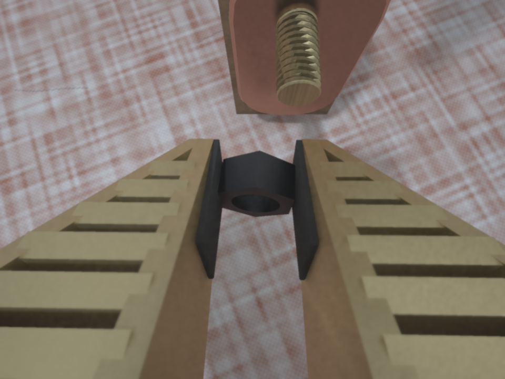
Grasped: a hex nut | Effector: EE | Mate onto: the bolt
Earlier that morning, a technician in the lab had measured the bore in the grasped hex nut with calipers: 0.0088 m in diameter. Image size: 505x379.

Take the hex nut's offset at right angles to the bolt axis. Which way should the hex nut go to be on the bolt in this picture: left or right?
right

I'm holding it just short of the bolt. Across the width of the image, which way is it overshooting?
To the left.

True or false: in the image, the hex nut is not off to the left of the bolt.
False

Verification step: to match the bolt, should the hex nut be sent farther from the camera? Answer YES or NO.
NO

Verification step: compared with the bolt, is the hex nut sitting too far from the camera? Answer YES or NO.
YES

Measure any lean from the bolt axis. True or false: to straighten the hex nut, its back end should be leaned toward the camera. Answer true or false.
false

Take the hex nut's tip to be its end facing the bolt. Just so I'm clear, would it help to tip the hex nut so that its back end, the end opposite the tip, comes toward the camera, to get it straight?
No

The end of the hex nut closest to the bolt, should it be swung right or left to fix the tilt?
It should be swung left.

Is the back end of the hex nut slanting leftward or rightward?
It slants leftward.
